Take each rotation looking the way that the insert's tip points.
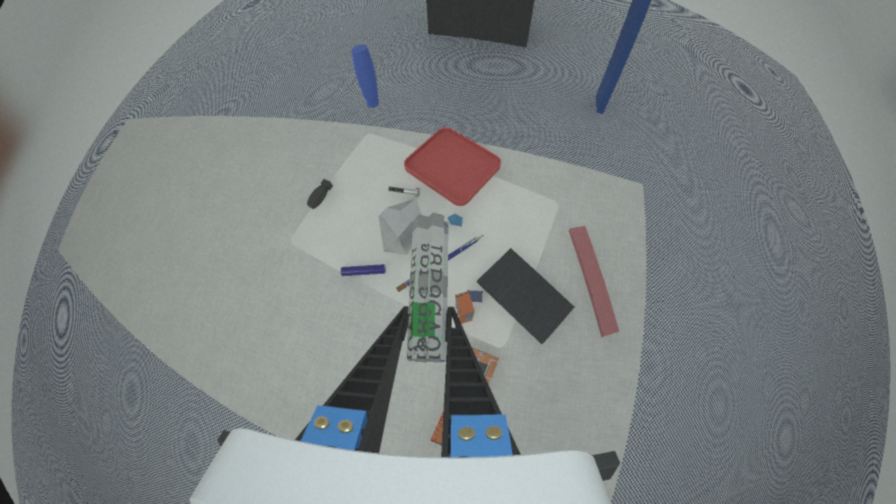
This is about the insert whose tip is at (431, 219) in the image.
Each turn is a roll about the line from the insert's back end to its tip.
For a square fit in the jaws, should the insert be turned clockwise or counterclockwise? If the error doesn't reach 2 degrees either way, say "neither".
Counterclockwise
